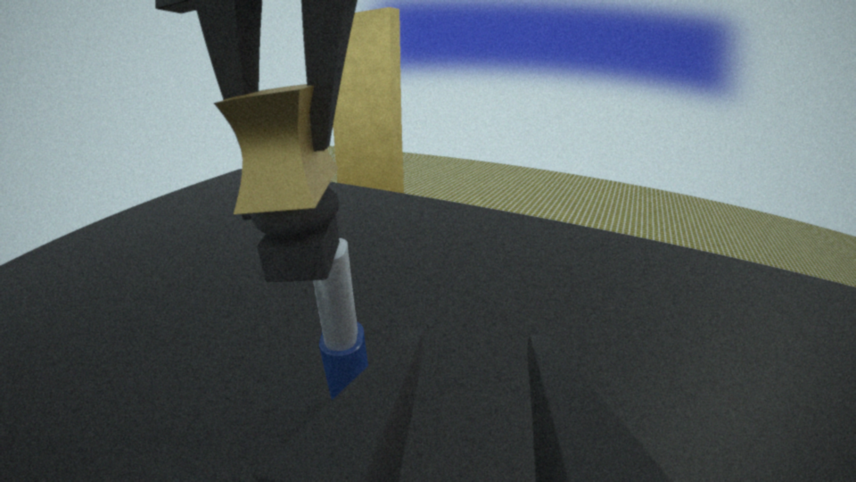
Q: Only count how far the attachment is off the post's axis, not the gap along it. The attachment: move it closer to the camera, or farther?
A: Farther
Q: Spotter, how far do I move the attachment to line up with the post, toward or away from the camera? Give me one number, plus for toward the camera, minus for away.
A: -15.4 mm
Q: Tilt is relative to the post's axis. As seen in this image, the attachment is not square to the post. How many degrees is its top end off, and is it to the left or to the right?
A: 2 degrees, to the left
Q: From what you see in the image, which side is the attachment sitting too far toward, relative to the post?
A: The left
